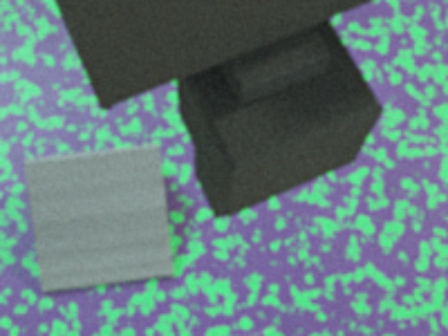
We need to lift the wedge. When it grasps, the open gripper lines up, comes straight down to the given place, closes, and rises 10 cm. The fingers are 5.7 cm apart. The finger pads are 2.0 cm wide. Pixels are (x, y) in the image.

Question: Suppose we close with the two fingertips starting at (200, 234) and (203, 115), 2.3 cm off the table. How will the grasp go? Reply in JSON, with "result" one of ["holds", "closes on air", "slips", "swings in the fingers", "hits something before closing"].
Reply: {"result": "closes on air"}
